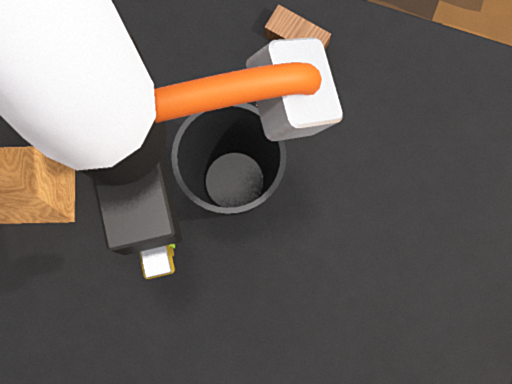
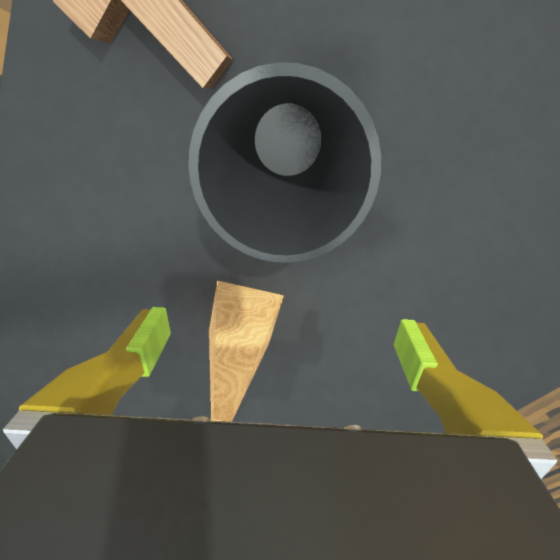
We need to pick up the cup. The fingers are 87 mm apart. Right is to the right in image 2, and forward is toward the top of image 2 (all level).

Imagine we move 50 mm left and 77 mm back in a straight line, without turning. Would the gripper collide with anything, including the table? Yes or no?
No
